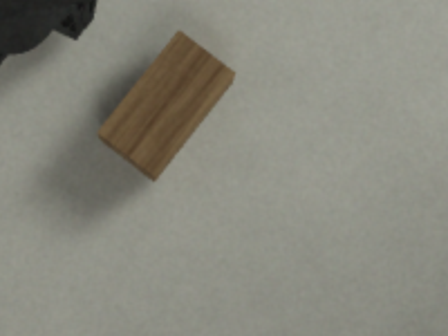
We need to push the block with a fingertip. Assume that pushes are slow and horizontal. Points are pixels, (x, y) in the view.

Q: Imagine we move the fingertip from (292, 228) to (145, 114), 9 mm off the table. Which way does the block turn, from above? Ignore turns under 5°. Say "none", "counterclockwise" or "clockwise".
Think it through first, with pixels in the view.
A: In the view, it goes mostly left.
The center of mass is at (166, 106).
The push's line passes below the center of mass.
Pushing left, below the center of mass, turns it clockwise.
Answer: clockwise
